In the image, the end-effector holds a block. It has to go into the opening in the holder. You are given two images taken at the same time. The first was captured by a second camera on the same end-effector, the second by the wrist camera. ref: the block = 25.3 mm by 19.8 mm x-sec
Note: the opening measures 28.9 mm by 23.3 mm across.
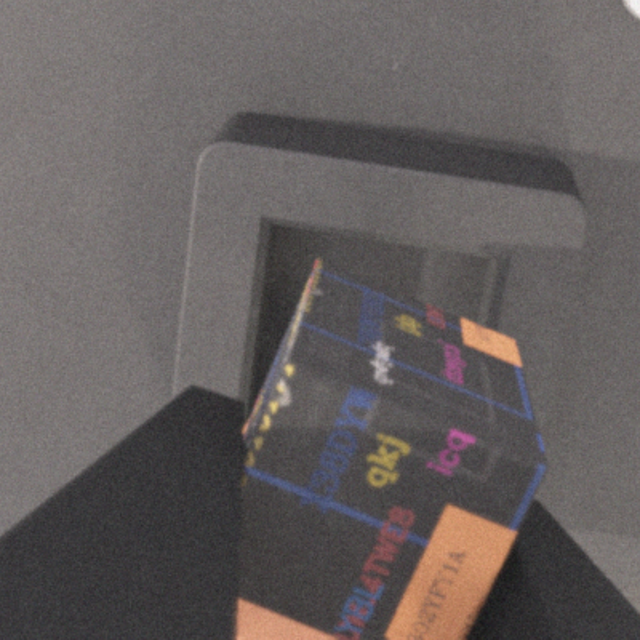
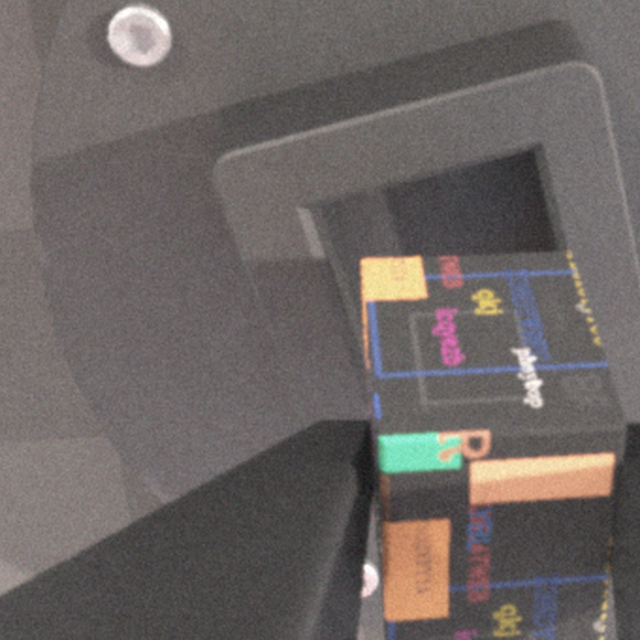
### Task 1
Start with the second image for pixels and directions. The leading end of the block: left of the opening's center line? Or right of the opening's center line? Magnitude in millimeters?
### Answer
Left, 0.4 mm

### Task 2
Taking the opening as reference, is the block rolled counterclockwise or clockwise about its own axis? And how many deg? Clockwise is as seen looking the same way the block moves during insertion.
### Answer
Clockwise, 14 degrees

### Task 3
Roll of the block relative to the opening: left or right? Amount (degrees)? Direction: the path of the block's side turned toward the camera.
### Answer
Right, 14 degrees

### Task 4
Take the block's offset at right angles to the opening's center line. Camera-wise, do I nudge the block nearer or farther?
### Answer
nearer

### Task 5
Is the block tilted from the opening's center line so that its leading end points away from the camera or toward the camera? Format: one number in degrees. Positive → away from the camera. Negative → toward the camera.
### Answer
-5

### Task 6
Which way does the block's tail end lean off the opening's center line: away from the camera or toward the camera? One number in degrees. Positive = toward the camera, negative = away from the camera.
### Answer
-5

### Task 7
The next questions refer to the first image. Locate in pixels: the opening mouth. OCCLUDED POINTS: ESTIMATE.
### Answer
x=363, y=375

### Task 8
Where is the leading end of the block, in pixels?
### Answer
x=363, y=415

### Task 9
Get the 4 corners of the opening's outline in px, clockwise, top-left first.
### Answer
x=269, y=226, x=500, y=262, x=453, y=514, x=236, y=479

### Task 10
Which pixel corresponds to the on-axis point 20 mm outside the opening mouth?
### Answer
x=350, y=476

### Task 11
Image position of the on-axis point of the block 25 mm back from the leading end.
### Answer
x=351, y=550

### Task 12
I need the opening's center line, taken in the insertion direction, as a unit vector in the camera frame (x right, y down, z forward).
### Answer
[0.07, -0.26, 0.96]

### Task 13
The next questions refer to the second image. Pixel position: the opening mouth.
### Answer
x=457, y=306

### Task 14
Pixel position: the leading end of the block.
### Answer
x=465, y=363

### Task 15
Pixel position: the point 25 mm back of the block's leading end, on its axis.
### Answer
x=496, y=531

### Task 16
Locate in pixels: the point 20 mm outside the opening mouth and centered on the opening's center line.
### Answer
x=477, y=407

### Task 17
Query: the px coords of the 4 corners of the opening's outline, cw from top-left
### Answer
x=308, y=213, x=535, y=152, x=591, y=389, x=389, y=443

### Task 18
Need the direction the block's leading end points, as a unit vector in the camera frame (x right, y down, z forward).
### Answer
[-0.15, -0.63, 0.77]

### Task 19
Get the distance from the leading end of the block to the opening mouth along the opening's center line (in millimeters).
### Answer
10.3 mm

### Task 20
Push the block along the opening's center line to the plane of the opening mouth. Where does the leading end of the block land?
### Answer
x=455, y=314

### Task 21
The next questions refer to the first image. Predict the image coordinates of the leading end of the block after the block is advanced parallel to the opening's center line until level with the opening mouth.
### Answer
x=369, y=368

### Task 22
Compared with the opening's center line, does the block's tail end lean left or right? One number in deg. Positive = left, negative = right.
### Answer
-1
